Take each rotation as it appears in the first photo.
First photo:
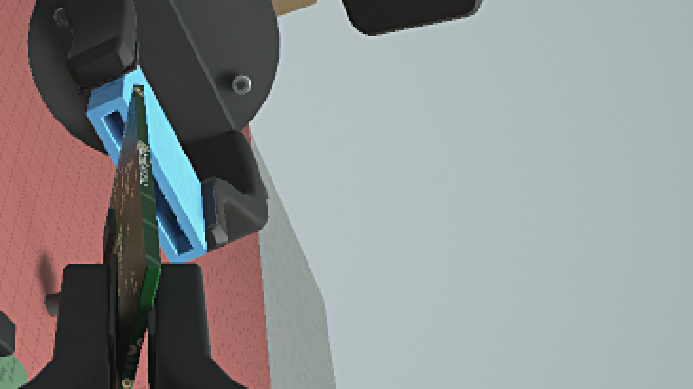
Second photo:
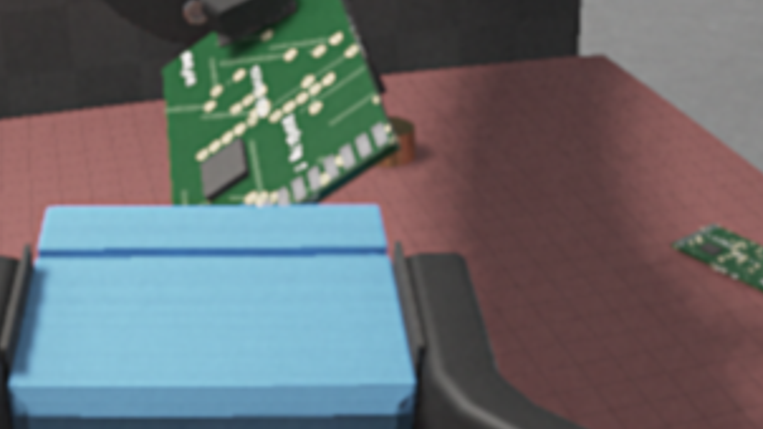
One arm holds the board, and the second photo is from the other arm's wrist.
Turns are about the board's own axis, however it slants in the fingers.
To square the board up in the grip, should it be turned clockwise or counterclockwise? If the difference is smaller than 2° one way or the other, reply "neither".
counterclockwise
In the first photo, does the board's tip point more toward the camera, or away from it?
away
